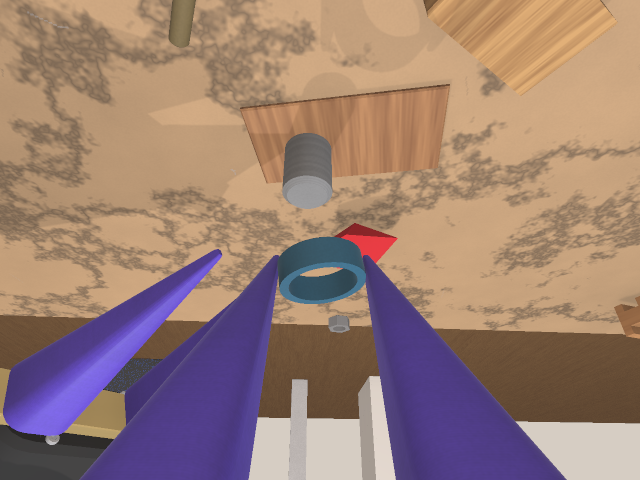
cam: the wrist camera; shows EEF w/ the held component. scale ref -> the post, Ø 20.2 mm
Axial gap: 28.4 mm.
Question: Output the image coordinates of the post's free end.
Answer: (307, 196)
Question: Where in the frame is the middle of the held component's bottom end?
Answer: (319, 260)
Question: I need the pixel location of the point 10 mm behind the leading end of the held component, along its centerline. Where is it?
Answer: (323, 284)
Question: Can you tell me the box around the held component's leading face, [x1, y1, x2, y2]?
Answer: [277, 236, 360, 280]
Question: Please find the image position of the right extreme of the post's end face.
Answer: (327, 196)
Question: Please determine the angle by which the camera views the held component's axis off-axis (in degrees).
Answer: 60
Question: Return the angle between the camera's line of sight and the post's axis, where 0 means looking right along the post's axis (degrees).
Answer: 51
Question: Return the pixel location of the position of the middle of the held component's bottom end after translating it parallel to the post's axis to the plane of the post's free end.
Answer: (319, 199)
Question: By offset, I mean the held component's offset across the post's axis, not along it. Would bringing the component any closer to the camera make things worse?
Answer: No
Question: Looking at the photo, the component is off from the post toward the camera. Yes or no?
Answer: No
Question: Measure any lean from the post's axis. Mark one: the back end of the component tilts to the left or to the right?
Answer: right
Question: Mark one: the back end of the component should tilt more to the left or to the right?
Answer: left
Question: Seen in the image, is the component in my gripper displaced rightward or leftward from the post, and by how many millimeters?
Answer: Rightward, 4.9 mm
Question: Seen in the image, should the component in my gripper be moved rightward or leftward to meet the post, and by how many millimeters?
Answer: Leftward, 4.9 mm
